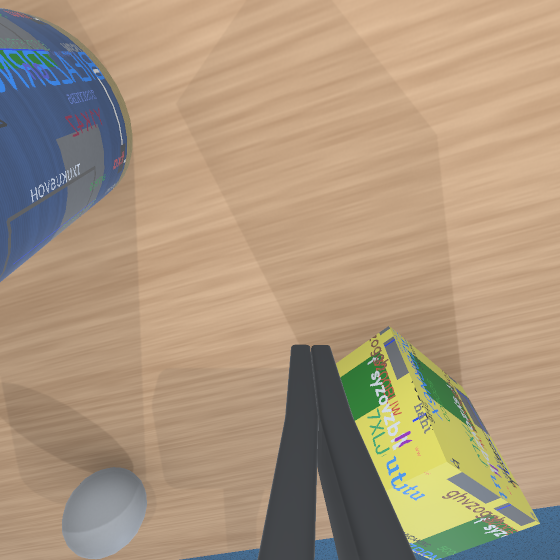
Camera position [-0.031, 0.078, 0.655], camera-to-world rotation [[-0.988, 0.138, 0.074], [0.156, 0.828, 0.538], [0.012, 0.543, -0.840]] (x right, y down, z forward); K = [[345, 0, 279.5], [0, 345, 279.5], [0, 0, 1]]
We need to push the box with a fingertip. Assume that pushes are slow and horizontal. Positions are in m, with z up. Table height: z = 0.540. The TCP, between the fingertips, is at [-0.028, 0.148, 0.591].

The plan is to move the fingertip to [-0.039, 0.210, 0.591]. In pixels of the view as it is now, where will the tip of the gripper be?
[357, 484]

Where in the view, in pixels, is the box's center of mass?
[410, 439]

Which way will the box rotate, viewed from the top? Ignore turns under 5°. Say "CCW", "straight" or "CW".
CCW

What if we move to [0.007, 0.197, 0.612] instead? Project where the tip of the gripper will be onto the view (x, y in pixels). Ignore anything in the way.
[216, 549]

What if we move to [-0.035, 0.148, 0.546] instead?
[317, 273]
